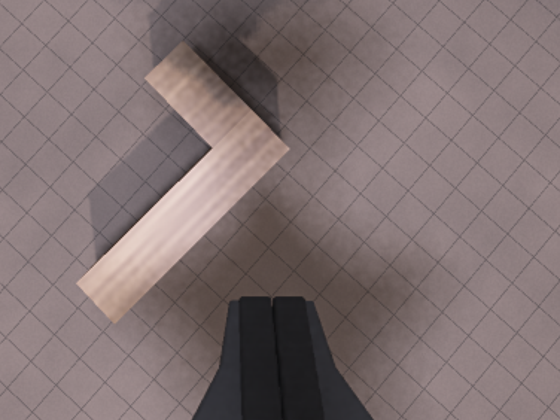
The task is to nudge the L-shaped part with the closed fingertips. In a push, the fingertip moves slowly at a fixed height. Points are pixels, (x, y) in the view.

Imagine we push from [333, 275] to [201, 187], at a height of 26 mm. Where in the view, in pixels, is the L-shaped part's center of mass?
[190, 175]

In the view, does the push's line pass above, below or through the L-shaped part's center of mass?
Through it

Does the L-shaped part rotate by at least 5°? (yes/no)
no
